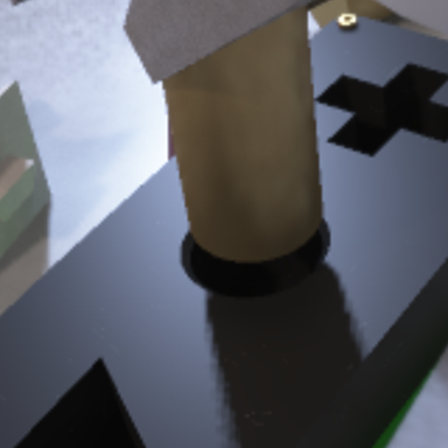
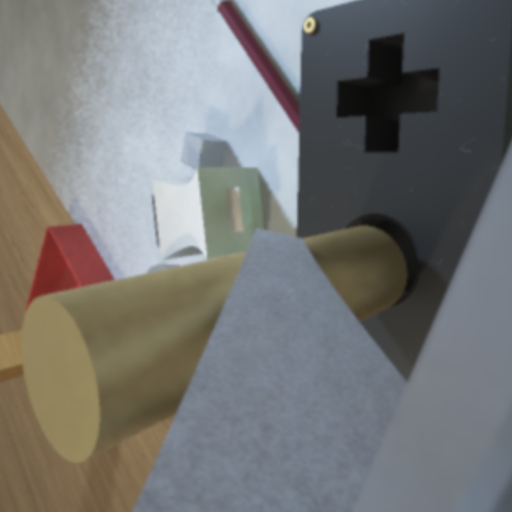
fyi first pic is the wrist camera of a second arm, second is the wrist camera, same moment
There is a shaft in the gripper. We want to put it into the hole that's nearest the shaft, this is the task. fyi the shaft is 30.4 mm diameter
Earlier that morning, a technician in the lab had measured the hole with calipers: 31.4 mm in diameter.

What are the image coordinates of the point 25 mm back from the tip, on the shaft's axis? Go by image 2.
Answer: x=326, y=282
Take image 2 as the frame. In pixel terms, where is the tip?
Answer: x=366, y=268
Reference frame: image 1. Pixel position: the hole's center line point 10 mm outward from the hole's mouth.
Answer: x=248, y=211
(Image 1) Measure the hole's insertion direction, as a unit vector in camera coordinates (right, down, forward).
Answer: [0.00, 0.70, 0.71]
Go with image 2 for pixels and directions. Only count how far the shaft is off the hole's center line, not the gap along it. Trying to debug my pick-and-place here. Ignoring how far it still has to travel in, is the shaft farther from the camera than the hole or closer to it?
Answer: Closer
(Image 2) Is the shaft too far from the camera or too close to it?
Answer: Too close to the camera, by 2 mm.
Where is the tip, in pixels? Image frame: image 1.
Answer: x=255, y=213
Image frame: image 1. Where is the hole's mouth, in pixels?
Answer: x=254, y=244
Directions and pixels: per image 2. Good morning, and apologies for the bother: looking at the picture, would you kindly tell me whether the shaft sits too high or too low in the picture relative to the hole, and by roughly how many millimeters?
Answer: Too low, by 2 mm
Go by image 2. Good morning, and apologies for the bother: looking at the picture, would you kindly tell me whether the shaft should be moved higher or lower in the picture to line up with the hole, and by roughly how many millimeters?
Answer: Higher, by 2 mm
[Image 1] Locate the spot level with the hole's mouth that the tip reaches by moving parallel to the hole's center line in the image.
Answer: x=262, y=250
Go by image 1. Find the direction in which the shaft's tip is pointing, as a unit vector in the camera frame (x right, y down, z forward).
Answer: [-0.04, 0.67, 0.74]
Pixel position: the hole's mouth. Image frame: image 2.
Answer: x=376, y=260
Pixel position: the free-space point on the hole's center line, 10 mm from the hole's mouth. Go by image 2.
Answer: x=361, y=264
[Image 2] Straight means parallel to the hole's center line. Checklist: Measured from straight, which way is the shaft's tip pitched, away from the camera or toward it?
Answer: The tip is pitched 2.3° away from the camera.
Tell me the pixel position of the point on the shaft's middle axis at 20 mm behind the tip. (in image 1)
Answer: x=246, y=144
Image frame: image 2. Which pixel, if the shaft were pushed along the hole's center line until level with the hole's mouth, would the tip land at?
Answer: x=382, y=264
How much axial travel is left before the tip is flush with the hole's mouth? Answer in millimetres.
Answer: 11 mm
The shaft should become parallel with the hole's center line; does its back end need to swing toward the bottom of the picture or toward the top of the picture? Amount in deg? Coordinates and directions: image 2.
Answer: Up, 2.3°
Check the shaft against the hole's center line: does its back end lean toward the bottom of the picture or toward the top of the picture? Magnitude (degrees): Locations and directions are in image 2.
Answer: Down, 2.3°
